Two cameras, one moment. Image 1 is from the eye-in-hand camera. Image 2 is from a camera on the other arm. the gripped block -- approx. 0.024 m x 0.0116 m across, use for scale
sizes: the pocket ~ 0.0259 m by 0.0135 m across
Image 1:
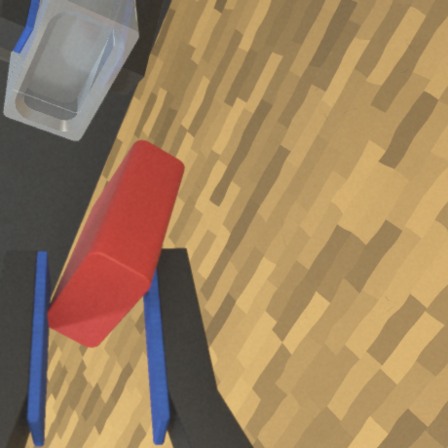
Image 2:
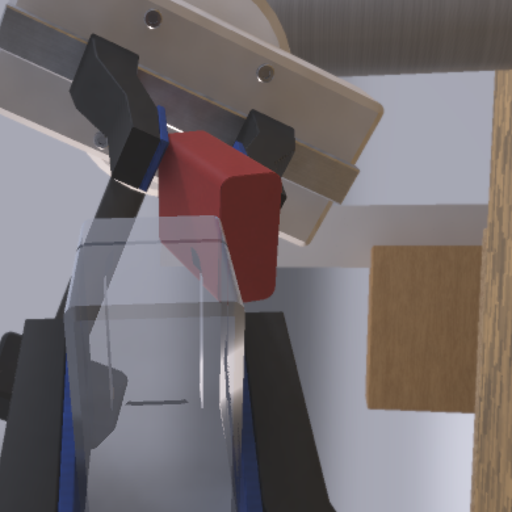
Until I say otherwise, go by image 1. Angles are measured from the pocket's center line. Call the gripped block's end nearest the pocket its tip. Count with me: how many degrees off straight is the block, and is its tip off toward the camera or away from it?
8 degrees, away from the camera.
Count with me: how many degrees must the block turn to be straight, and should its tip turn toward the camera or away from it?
8 degrees, toward the camera.
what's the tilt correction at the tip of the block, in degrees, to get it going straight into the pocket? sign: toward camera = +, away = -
+8°
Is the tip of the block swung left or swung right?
It's swung right.
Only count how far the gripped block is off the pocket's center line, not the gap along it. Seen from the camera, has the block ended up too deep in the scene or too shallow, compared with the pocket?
Too deep
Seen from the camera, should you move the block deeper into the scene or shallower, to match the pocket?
Shallower
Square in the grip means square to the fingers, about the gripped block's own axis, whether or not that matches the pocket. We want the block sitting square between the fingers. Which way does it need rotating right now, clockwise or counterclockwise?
It needs rotating counterclockwise, by 26°.
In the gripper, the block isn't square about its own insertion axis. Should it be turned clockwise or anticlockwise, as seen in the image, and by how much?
anticlockwise, 26°
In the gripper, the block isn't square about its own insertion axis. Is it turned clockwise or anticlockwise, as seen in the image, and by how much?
clockwise, 26°
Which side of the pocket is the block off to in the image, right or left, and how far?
Right, 14.3 mm
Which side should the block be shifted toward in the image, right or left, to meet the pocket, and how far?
Left, 14.3 mm
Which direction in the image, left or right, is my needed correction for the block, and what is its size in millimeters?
Left, 14.3 mm
